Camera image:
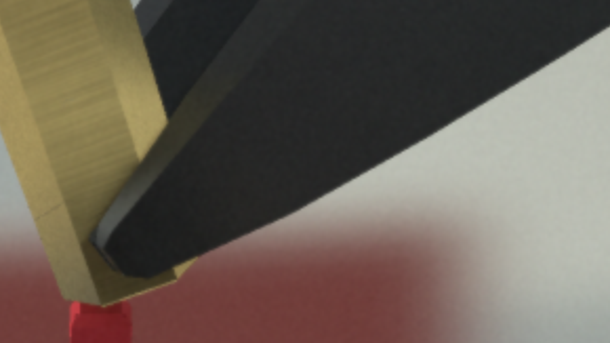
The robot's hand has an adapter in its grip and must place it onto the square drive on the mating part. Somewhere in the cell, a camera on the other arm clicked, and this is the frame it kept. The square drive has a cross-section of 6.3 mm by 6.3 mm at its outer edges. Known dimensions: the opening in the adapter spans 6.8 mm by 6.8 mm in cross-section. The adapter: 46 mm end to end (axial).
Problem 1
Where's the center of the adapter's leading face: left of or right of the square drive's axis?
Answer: Right
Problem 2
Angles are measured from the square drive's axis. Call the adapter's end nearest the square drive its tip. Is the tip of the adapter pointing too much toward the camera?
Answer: Yes
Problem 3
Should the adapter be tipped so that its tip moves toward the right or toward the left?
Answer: Its tip should move toward the left.
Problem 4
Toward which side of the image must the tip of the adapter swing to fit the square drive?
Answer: Left
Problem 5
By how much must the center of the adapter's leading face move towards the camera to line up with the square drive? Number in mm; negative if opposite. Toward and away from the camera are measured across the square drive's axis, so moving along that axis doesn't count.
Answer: 0.3
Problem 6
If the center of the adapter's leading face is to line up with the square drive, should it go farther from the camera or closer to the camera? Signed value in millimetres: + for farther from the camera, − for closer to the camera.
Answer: -0.3
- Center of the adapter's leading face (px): (135, 276)
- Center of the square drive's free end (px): (100, 305)
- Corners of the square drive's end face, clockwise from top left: (76, 296), (125, 296), (126, 315), (75, 315)
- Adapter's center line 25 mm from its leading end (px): (49, 25)
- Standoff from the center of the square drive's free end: 3.1 mm
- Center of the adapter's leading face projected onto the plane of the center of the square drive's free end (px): (134, 304)
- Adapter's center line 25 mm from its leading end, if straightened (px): (139, 11)
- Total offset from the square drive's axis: 3.5 mm
